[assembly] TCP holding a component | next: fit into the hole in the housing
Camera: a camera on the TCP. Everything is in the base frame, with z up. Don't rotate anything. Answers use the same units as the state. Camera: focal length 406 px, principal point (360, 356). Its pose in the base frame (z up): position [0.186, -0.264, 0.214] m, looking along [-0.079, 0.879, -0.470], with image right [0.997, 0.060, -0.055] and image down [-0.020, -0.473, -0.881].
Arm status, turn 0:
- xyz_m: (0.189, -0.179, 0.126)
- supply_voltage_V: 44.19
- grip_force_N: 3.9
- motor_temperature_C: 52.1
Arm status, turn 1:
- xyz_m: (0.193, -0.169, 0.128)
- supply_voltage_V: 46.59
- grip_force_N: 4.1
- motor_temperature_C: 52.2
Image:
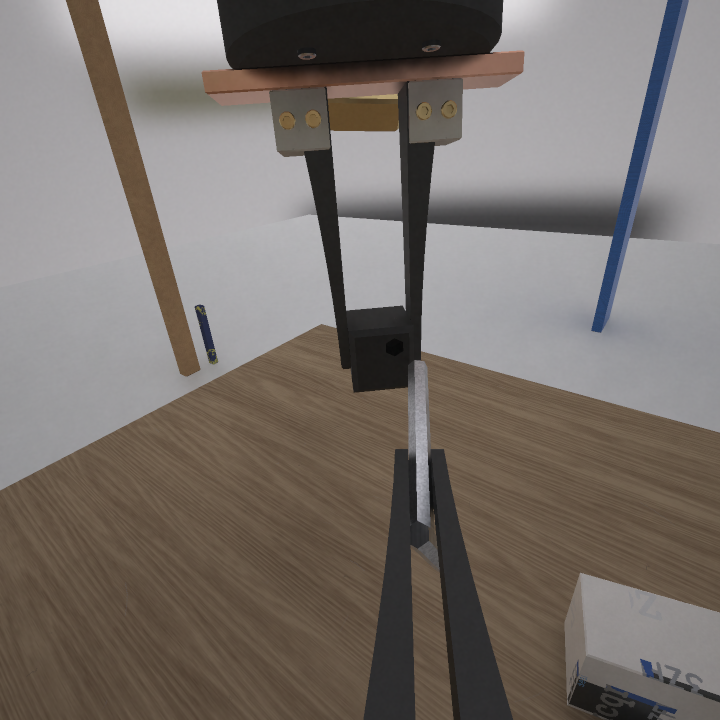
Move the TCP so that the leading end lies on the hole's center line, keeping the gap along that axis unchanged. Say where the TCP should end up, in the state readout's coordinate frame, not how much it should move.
(0.186, -0.170, 0.132)
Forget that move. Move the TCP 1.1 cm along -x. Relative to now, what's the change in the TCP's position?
(-0.011, 0.000, 0.000)
